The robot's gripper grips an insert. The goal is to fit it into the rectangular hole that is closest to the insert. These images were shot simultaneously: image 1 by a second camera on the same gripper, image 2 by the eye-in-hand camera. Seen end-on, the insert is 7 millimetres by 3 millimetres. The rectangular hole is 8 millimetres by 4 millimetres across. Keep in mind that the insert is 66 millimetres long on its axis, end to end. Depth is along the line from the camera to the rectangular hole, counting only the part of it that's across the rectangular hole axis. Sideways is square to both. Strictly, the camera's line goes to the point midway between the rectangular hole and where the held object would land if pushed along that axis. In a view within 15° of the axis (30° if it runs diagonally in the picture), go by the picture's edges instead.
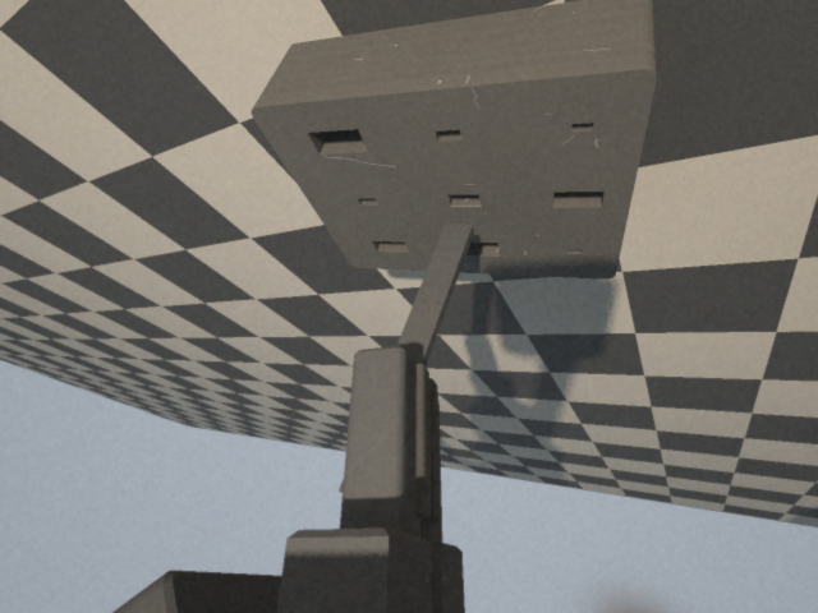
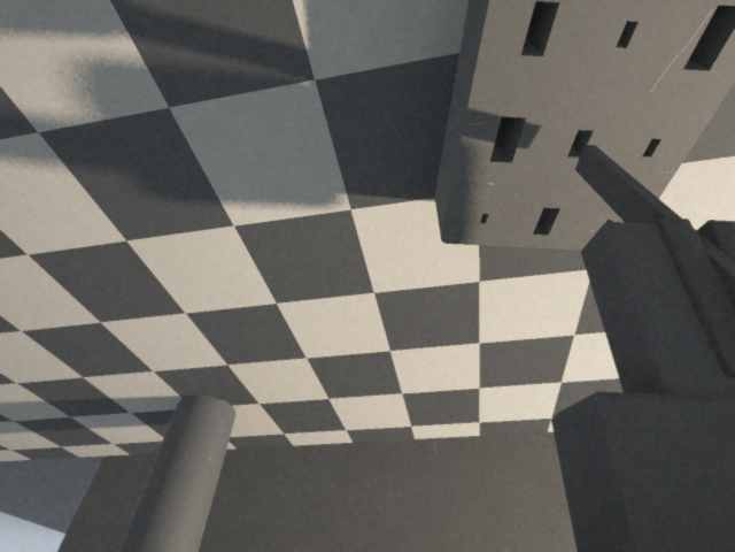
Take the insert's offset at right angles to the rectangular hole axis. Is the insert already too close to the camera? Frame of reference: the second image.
Yes
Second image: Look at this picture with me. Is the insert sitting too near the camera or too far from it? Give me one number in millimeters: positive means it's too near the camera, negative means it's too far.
+1 mm
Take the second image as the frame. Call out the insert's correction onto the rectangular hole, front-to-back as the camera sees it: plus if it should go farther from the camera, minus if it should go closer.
+1 mm
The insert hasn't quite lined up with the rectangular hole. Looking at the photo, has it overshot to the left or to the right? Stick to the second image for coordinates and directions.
It has overshot to the left.
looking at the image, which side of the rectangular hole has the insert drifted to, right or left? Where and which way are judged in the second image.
left
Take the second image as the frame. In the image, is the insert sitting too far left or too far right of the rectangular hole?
Left
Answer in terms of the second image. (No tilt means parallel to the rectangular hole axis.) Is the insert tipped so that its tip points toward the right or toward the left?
Its tip points toward the left.
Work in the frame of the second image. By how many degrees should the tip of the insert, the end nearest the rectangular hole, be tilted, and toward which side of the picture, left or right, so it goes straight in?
5° to the right
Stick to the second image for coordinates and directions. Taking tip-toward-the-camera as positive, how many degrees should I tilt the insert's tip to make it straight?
5 degrees
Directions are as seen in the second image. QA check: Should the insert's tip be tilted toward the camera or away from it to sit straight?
The tip should be tilted 5° toward the camera.
